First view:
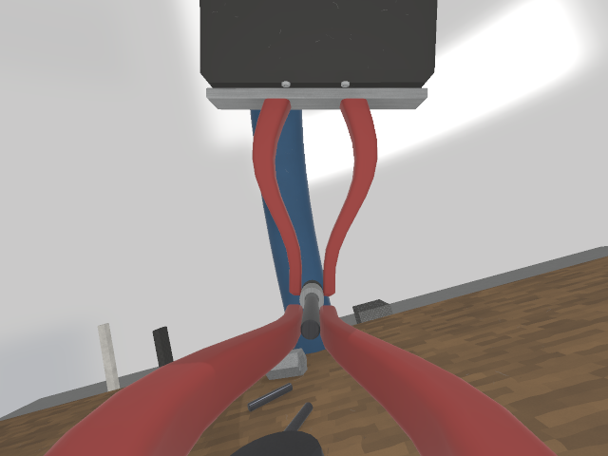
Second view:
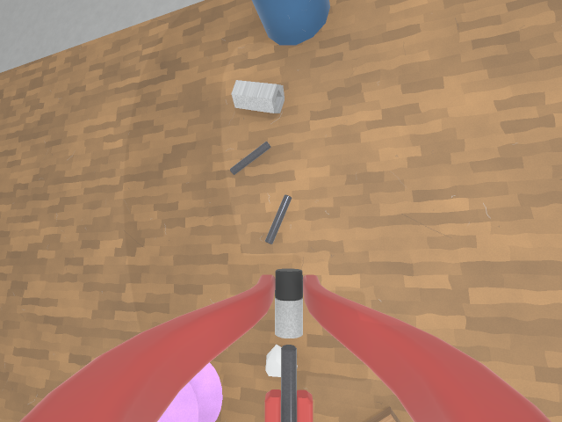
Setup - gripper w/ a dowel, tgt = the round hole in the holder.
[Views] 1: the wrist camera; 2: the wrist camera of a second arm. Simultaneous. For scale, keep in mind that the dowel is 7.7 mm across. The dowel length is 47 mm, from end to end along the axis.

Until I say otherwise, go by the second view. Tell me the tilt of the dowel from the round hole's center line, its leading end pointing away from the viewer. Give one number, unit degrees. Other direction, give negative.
0
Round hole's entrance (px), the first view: x=311, y=299
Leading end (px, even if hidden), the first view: x=311, y=303
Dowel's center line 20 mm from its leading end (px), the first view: x=311, y=312
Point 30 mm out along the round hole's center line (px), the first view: x=311, y=313
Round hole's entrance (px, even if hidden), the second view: x=288, y=333
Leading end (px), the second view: x=288, y=347
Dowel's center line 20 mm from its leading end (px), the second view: x=288, y=389
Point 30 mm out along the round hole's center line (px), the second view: x=288, y=397
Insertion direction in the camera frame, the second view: [0.00, -0.99, 0.10]
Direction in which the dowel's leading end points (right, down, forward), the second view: [0.00, -0.99, 0.10]
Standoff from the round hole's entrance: 6.6 mm
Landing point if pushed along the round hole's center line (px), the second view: x=288, y=333
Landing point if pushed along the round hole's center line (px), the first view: x=311, y=300
